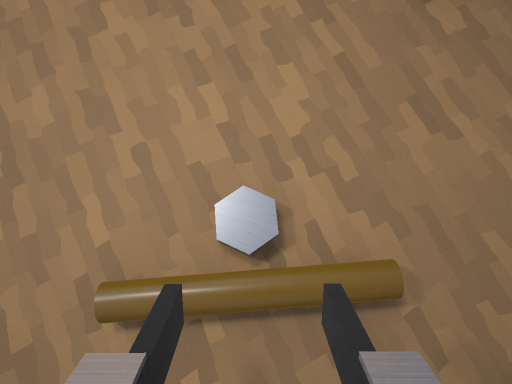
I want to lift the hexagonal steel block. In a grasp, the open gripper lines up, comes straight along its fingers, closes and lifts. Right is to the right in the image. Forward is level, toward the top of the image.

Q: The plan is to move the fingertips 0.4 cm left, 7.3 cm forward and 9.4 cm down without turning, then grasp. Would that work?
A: Yes

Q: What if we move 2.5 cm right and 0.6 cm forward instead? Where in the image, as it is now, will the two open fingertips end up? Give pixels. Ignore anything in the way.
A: (242, 289) and (379, 288)

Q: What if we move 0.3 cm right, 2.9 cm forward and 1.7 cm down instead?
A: (199, 239) and (317, 239)

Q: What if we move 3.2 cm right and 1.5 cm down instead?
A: (257, 302) and (383, 301)

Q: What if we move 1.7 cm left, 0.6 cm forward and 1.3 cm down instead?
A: (153, 289) and (280, 289)

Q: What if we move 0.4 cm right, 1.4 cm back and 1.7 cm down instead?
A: (197, 334) and (325, 334)

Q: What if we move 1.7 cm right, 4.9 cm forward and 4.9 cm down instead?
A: (232, 215) and (329, 215)

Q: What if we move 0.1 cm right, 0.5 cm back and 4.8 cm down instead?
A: (202, 310) and (307, 310)
